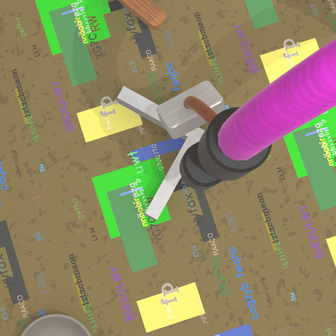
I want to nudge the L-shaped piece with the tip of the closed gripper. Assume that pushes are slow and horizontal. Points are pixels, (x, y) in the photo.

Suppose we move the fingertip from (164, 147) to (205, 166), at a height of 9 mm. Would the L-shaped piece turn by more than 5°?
No.
